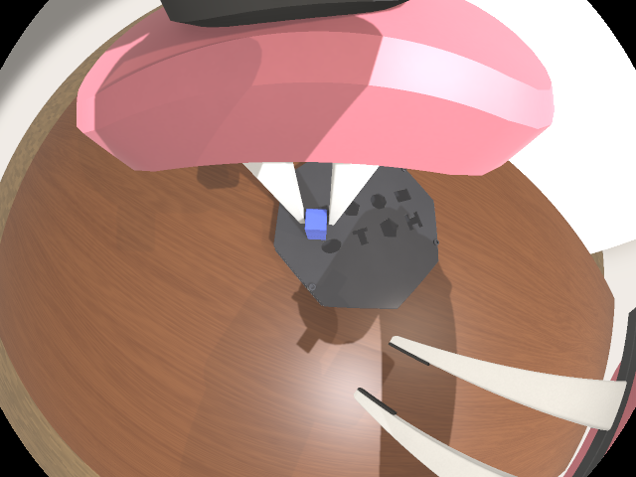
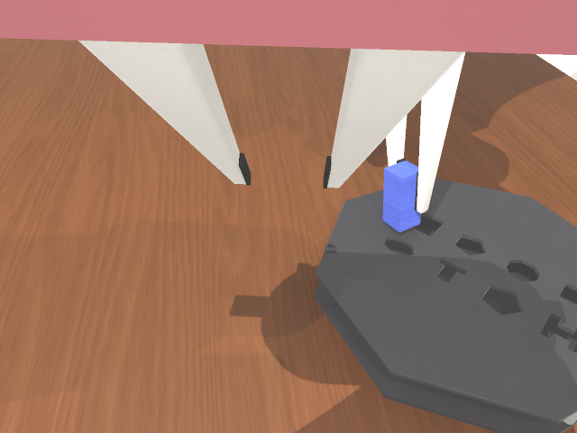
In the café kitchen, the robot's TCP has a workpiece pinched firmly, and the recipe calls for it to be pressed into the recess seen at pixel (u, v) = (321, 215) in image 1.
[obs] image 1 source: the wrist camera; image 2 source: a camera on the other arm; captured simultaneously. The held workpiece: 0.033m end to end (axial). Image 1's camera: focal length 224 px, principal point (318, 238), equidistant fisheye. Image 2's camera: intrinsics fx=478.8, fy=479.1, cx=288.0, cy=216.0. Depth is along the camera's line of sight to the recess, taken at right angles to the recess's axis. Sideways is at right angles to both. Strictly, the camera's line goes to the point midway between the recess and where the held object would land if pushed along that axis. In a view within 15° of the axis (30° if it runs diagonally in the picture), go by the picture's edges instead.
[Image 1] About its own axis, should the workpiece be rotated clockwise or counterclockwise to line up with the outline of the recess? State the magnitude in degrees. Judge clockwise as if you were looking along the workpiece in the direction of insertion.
21° counterclockwise
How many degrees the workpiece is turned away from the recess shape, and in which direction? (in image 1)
21° clockwise
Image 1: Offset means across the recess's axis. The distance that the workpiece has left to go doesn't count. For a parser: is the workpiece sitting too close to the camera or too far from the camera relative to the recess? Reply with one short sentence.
It is too close to the camera.
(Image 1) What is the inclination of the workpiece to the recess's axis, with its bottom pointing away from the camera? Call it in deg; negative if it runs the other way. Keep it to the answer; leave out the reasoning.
+6
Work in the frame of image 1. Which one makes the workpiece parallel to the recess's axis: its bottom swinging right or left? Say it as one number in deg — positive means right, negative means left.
-7
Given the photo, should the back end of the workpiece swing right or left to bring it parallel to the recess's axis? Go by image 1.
Right
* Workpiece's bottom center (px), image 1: (317, 230)
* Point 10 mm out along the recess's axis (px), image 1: (322, 211)
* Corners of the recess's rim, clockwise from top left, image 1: (308, 209), (327, 204), (333, 222), (314, 227)
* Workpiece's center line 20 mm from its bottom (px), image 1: (316, 224)
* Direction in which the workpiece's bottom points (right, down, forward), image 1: [0.02, 0.20, 0.98]
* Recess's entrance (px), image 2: (423, 222)
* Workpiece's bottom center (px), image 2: (401, 222)
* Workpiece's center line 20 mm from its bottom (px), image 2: (402, 191)
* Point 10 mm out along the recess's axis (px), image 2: (427, 208)
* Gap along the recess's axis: 3 mm
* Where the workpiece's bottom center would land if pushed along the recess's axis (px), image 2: (400, 226)
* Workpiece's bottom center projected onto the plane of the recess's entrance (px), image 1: (317, 231)
